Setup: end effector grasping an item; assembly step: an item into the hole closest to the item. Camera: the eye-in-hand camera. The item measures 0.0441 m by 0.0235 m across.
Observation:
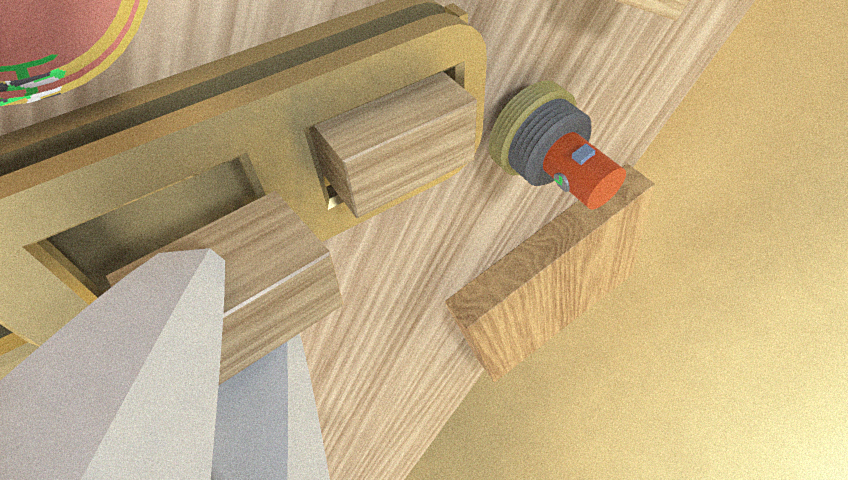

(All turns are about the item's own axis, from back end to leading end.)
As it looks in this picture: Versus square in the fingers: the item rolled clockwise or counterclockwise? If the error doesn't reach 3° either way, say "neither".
clockwise
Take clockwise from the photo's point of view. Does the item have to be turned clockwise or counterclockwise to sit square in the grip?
counterclockwise
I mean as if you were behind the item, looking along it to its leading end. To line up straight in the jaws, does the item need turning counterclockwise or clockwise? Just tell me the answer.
counterclockwise
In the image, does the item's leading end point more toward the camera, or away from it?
away
